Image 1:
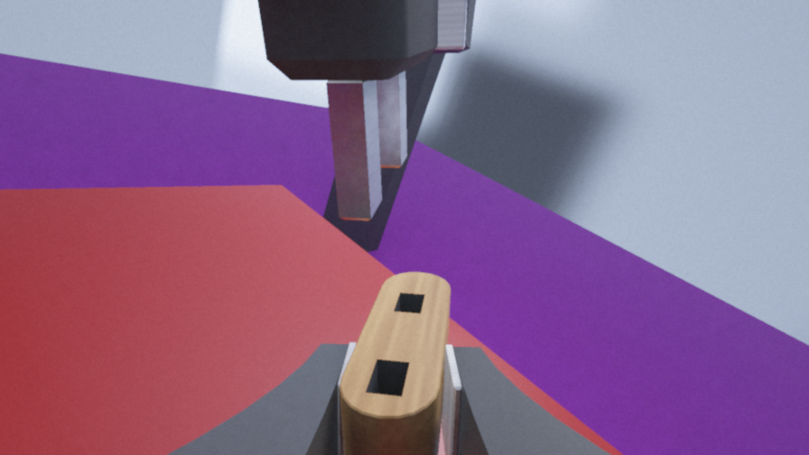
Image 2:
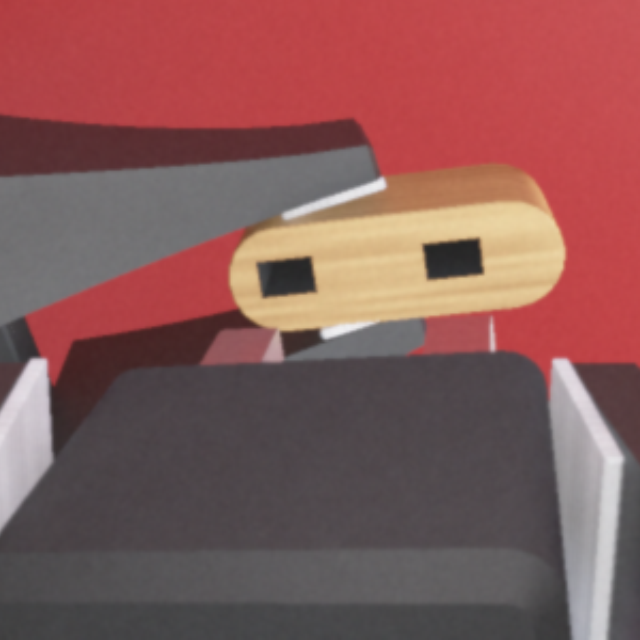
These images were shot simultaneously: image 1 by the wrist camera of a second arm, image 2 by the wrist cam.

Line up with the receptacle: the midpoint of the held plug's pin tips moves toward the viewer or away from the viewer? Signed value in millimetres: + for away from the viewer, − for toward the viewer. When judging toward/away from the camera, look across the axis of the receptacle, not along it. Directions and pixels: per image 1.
-0.4
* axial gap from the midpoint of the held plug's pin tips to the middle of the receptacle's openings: 26.7 mm
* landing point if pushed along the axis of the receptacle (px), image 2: (364, 246)
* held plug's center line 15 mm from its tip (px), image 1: (374, 78)
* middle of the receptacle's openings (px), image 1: (400, 334)
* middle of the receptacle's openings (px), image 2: (369, 268)
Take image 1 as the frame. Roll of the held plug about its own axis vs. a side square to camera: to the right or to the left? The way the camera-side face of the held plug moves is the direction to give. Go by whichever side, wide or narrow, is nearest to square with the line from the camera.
left
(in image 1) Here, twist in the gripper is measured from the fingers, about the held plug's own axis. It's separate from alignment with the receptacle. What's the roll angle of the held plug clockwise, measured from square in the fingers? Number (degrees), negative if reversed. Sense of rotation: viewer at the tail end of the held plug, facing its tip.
-9
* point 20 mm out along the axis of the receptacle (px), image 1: (400, 225)
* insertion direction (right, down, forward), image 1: [0.00, 0.94, 0.35]
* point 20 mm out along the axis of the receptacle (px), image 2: (363, 336)
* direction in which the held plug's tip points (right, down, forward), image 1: [0.02, 0.90, 0.43]
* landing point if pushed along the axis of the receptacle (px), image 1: (382, 333)
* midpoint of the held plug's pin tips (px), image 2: (355, 338)
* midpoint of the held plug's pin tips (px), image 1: (379, 183)
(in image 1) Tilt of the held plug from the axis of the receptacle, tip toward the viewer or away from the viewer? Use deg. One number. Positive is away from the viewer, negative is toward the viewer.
5
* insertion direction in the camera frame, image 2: [0.08, -0.22, 0.97]
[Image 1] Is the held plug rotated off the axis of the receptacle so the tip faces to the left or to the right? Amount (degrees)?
1° right
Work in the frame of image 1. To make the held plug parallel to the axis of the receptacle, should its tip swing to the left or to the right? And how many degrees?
1° left
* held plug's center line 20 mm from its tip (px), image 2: (321, 446)
